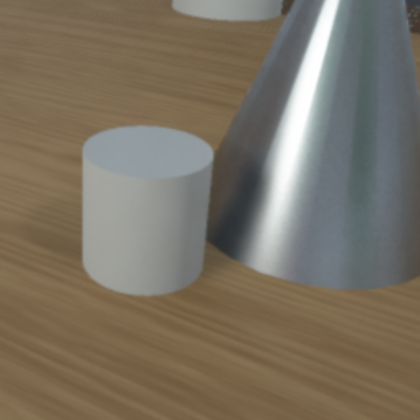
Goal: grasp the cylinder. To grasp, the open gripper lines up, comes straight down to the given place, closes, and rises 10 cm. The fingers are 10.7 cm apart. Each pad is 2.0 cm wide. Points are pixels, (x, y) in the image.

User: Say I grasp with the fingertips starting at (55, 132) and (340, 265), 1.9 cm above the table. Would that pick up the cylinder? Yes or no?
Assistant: Yes
